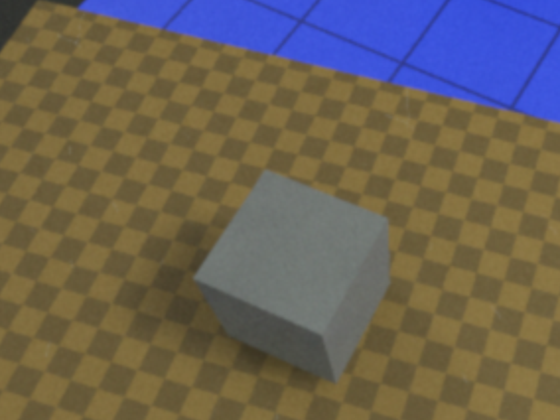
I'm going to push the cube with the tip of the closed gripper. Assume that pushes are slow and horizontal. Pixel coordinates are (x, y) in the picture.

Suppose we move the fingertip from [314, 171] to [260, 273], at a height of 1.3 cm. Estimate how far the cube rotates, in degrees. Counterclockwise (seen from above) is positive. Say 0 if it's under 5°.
34
